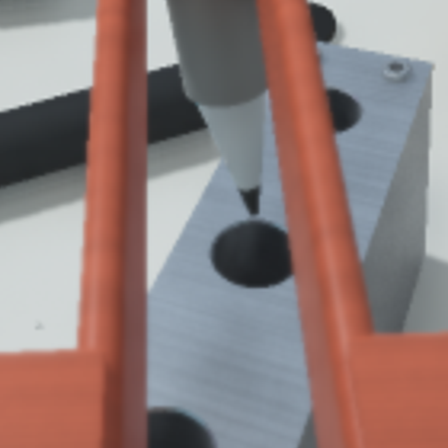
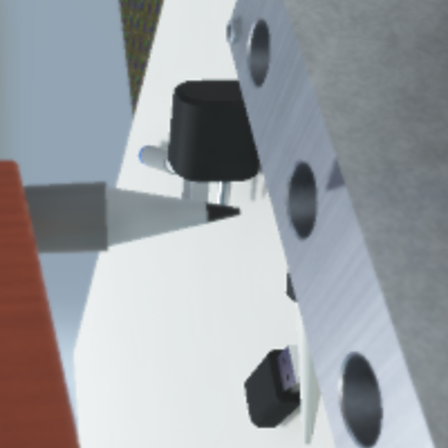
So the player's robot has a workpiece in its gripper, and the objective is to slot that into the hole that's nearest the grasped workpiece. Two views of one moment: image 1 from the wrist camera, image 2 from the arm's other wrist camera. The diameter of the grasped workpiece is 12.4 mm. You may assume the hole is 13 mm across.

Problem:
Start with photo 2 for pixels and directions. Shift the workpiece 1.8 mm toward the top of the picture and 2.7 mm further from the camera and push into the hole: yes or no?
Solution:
No. Tilt the workpiece's tail end 9.5° nearer to the camera, pivoting on its leading end. Then make that move, and push it straight in.
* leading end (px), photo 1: (254, 213)
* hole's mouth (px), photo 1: (255, 252)
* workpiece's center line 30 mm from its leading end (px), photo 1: (218, 28)
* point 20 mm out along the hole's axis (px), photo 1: (250, 148)
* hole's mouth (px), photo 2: (300, 200)
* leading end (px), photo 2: (239, 211)
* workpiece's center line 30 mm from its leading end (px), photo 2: (58, 218)
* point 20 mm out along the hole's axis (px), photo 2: (179, 201)
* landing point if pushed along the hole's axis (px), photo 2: (307, 210)
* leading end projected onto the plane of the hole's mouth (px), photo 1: (256, 269)
